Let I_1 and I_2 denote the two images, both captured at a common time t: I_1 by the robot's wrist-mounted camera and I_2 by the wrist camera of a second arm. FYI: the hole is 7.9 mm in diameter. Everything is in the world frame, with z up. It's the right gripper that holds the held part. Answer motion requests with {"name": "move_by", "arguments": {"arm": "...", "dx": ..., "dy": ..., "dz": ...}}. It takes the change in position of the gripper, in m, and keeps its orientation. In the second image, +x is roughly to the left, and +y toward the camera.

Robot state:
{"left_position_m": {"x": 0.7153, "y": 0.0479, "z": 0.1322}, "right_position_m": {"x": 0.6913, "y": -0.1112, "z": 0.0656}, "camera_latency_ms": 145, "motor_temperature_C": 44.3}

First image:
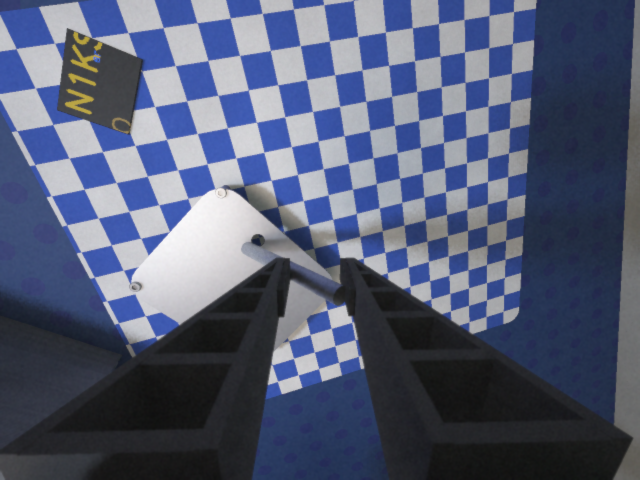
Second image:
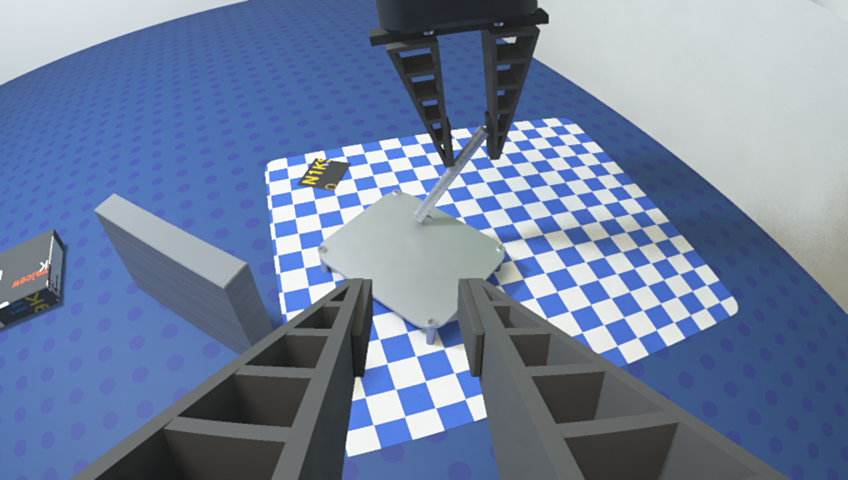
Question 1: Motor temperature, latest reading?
44.3 C
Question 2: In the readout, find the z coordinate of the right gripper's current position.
0.0656 m
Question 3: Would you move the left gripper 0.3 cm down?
{"name": "move_by", "arguments": {"arm": "left", "dx": 0.0000, "dy": 0.0000, "dz": -0.0030}}
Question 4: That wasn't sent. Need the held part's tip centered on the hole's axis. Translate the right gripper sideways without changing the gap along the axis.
{"name": "move_by", "arguments": {"arm": "right", "dx": -0.0053, "dy": -0.0042, "dz": 0.0000}}
